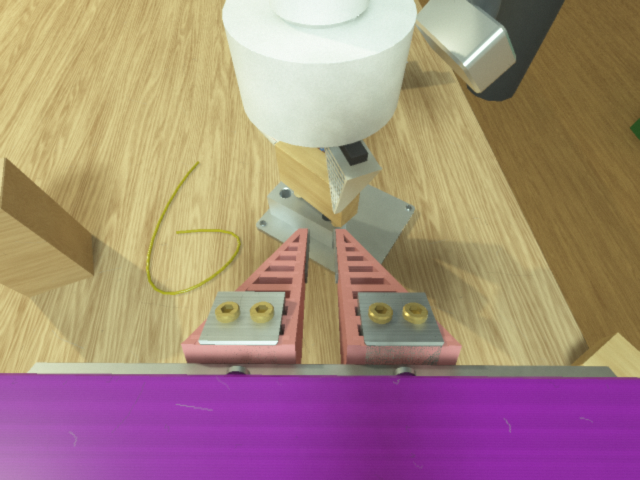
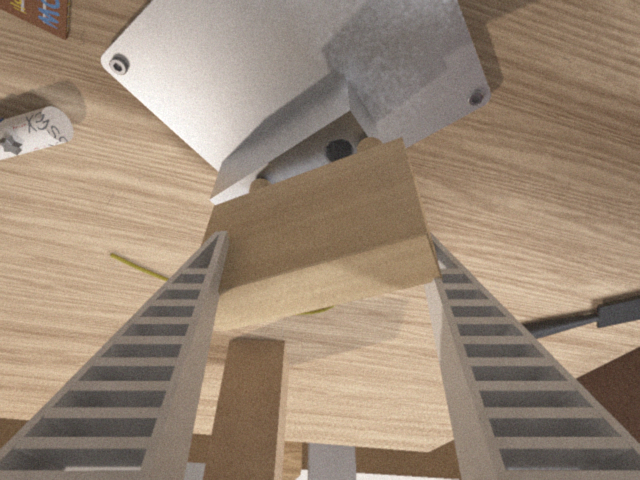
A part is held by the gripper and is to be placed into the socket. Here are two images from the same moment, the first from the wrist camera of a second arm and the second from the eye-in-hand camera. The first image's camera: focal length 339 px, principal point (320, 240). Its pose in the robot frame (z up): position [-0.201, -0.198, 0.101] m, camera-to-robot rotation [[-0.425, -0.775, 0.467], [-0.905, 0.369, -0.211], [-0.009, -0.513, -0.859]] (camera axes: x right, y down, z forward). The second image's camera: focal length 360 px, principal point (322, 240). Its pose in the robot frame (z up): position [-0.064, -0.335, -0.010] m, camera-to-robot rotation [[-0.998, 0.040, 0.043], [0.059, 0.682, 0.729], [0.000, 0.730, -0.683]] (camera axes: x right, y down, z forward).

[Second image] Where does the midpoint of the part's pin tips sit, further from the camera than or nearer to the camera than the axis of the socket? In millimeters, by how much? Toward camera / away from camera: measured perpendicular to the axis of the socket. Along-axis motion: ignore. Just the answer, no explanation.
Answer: 7 mm nearer

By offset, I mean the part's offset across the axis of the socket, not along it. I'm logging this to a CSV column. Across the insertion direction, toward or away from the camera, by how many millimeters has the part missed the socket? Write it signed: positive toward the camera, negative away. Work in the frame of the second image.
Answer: 7

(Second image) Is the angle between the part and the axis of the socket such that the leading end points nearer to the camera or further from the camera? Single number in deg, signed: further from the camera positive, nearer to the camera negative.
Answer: 0

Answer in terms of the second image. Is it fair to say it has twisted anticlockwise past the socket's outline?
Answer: No

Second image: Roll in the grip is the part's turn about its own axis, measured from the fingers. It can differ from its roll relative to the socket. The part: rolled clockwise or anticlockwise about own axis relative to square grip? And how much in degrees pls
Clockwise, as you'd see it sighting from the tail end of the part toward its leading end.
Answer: 24° anticlockwise

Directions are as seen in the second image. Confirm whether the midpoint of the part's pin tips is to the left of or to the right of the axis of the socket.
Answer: Right

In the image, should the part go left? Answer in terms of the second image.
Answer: Yes
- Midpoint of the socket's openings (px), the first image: (306, 204)
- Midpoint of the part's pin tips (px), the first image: (317, 207)
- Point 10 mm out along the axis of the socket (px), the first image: (305, 196)
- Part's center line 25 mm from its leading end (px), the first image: (317, 186)
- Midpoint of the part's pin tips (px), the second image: (313, 168)
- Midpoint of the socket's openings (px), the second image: (292, 180)
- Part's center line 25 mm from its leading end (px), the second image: (311, 218)
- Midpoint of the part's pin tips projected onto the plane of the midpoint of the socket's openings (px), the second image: (313, 165)
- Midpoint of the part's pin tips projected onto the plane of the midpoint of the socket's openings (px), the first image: (317, 209)

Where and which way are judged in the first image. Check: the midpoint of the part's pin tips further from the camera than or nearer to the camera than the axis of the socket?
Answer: Nearer

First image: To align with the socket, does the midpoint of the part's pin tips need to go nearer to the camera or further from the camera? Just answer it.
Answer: Further
